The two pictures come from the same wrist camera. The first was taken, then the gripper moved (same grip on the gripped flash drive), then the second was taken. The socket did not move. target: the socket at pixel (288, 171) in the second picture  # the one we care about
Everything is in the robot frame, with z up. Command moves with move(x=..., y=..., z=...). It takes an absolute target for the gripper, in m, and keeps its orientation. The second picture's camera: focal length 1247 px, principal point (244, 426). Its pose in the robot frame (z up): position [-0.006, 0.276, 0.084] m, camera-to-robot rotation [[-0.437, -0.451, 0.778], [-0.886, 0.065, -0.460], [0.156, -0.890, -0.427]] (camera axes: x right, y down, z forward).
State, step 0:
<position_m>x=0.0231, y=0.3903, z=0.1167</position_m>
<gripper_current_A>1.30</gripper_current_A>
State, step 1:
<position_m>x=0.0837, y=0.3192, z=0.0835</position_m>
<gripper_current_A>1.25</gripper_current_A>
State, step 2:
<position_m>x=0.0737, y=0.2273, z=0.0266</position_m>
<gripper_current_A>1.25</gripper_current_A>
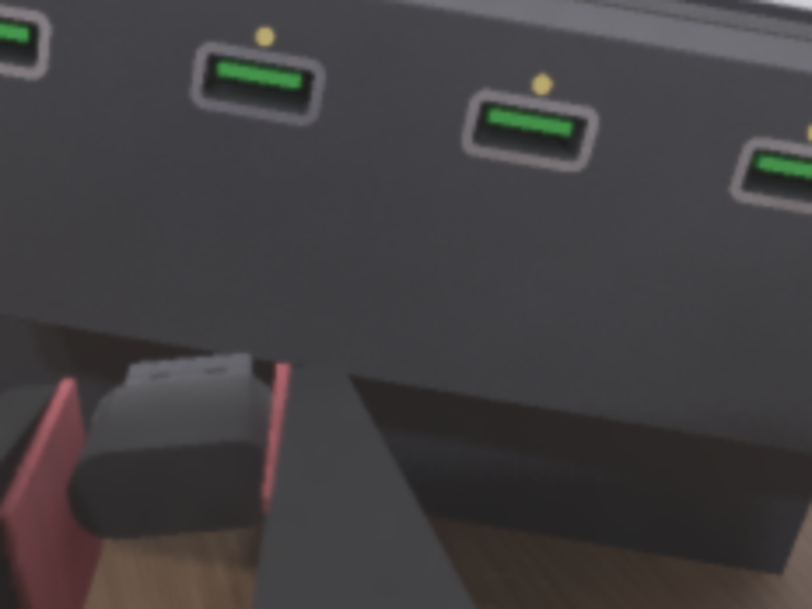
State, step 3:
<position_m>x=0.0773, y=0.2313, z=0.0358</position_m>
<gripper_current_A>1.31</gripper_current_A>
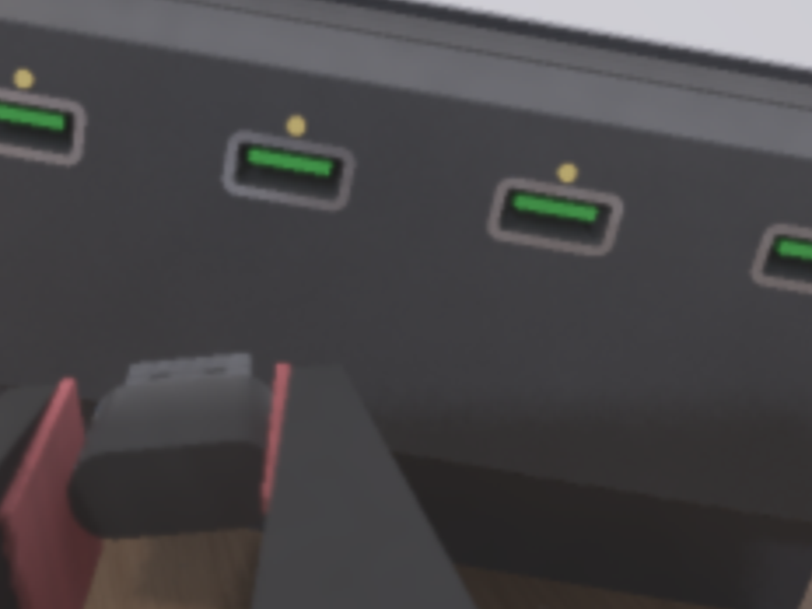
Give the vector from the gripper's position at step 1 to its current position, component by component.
x=-0.0064, y=-0.0879, z=-0.0477
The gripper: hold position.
move(x=0.0773, y=0.2313, z=0.0358)
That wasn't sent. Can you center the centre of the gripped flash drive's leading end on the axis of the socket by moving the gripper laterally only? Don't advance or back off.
move(x=0.0742, y=0.2259, z=0.0503)
